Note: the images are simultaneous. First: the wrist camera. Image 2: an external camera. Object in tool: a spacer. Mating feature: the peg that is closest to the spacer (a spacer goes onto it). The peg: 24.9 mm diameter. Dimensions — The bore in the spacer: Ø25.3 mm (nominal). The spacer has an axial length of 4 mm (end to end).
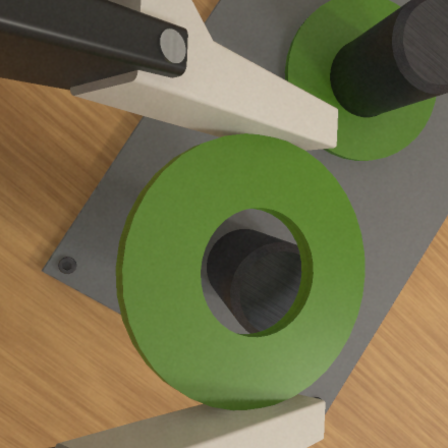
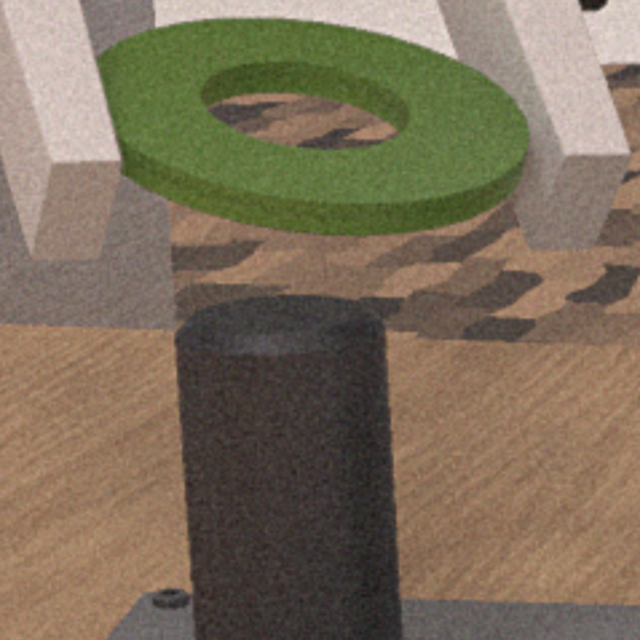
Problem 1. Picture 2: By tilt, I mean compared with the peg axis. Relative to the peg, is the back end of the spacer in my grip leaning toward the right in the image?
Yes
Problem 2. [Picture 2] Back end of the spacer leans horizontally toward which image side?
Right
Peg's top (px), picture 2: [278, 313]
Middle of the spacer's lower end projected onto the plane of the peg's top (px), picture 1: [234, 260]
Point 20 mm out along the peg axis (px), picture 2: [267, 147]
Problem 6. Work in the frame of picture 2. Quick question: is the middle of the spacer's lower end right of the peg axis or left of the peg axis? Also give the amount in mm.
Right, 3.9 mm
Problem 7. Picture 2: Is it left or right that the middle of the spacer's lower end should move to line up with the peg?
Left
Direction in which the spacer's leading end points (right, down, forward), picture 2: [-0.05, 0.89, 0.46]
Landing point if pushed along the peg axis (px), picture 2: [309, 287]
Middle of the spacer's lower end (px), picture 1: [249, 271]
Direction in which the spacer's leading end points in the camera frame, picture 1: [-0.56, -0.03, 0.83]
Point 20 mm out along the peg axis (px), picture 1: [306, 311]
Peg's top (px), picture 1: [282, 294]
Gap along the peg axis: 18.8 mm
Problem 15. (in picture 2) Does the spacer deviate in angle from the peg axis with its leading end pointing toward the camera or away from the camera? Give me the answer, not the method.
Away
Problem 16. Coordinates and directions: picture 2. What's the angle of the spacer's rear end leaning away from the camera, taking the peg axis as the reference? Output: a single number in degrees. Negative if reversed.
-15
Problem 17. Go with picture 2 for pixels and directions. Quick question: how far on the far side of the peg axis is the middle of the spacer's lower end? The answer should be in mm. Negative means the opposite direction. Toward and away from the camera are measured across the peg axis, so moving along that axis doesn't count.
13.9
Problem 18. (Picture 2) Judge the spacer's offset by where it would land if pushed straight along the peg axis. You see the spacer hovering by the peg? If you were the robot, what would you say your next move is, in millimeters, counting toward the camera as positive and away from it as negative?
+13.9 mm
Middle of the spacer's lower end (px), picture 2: [300, 136]
